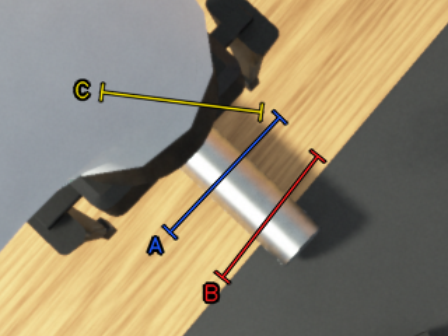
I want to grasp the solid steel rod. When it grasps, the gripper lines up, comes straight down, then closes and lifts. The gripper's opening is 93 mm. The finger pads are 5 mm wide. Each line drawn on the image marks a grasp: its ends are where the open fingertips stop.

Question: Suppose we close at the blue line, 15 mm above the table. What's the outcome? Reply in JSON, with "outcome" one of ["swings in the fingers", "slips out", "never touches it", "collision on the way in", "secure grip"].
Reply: {"outcome": "secure grip"}
